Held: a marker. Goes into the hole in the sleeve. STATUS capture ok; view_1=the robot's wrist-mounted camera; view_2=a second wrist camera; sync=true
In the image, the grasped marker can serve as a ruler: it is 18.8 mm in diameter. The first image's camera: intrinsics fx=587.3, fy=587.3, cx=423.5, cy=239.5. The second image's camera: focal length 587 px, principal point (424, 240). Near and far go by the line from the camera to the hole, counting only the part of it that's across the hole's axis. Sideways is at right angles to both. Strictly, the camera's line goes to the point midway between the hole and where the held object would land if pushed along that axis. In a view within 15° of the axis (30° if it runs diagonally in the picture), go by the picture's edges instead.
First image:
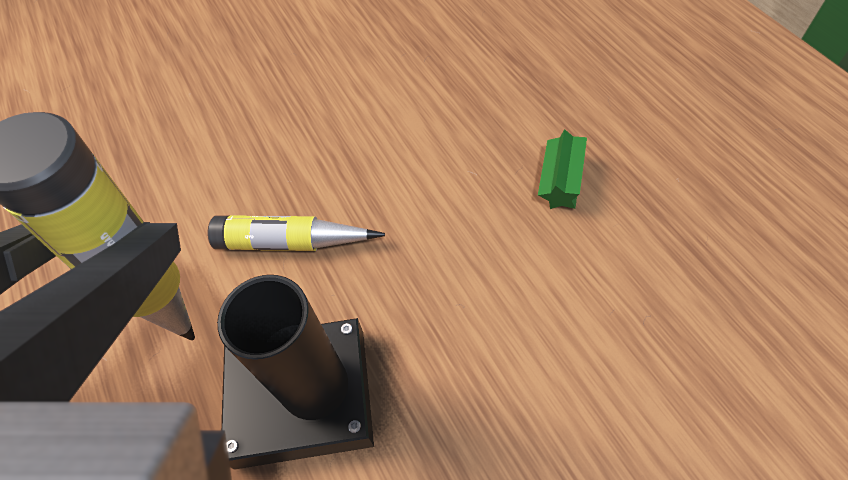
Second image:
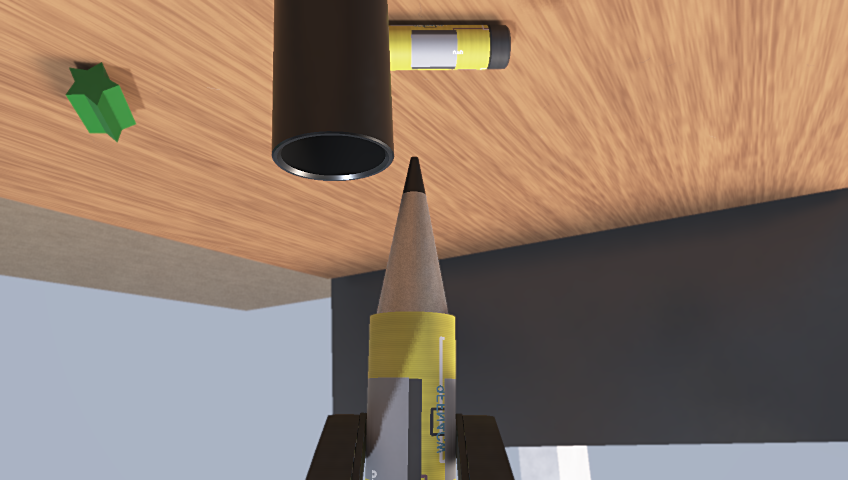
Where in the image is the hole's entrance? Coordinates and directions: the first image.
(262, 314)

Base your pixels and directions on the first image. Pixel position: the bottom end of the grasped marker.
(192, 337)

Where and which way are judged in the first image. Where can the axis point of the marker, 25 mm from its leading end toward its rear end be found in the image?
(162, 305)

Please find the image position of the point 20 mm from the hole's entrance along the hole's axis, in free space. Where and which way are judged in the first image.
(243, 288)

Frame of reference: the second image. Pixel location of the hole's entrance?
(333, 159)

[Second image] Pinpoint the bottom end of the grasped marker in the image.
(414, 157)

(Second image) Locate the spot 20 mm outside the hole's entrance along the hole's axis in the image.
(334, 234)

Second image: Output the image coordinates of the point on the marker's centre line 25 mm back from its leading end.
(413, 259)

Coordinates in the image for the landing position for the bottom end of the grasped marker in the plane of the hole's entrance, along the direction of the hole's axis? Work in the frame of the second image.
(413, 140)

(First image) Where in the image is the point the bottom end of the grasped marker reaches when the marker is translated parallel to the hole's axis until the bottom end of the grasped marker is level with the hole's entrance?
(197, 342)

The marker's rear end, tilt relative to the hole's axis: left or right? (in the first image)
Right

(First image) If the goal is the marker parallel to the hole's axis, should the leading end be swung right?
Yes

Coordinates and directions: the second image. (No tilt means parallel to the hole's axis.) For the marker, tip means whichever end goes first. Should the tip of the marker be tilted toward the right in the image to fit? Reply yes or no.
no

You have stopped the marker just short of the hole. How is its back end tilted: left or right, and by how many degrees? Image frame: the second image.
Left, 3°

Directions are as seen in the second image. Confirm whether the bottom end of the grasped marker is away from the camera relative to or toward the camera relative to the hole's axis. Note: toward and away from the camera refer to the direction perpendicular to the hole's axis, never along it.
Toward

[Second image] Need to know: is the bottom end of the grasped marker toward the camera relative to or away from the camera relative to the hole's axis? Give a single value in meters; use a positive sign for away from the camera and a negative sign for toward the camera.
-0.0105
